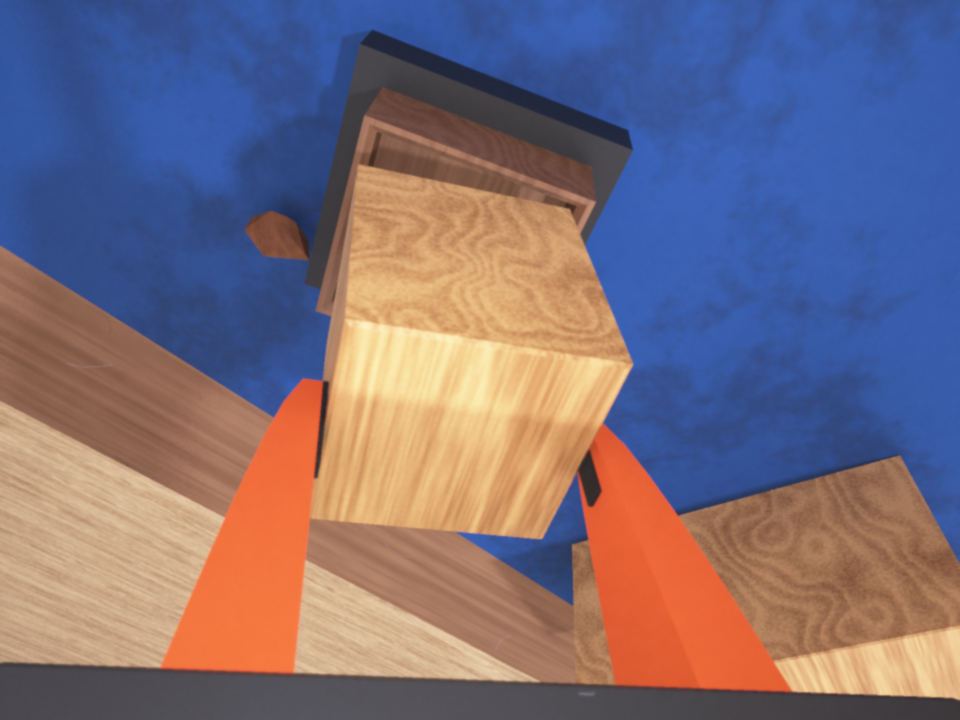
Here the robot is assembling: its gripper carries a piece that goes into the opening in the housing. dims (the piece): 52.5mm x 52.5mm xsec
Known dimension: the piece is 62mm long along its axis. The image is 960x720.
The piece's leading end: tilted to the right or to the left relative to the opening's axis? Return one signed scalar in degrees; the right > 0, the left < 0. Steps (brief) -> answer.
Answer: Leading end at (442, 276)
50 mm back along its center line: (455, 406)
If it were straight, that would be at (411, 399)
The difference has a component of 44.2 px to the right
At about 4.83 px/mm, that's 44.2 / 4.83 = 9.2 mm
Its back end leans asin(9.2 / 50) = 11° that way, so its leading end points to the left
Final answer: -11
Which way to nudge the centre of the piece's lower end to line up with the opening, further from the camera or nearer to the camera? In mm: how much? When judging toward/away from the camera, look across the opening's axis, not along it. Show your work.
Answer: Leading end at (442, 276), opening at (445, 260)
Gap along the axis ≈ 11.1 mm
Pushed straight in, it lands at (447, 255)
Its miss has a component of 4.9 px nearer to the camera
Scale that way ≈ 3.17 px/mm
Offset = 4.9 / 3.17 = 1.5 mm
Final answer: further, 1.5 mm
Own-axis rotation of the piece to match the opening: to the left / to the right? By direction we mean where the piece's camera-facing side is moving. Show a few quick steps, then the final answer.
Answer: Across its leading end, its midline runs from (345, 258) to (532, 292)
Matched to the opening, that would run from (346, 252) to (530, 297)
So it's rolled about 4° to the left
Final answer: right
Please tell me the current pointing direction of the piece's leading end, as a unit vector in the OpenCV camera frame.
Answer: [-0.10, -0.64, 0.77]
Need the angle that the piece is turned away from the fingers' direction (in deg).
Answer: 0°
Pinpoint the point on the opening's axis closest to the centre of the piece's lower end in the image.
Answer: (440, 281)
